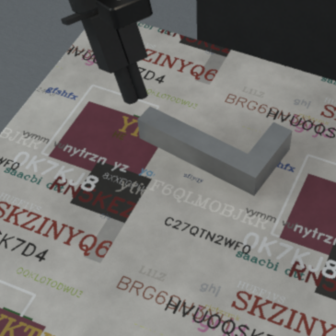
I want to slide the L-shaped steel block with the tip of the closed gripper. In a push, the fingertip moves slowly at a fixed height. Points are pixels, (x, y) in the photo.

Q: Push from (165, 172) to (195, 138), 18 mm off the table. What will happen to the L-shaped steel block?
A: It slides, and turns clockwise by about 25° (seen from above).
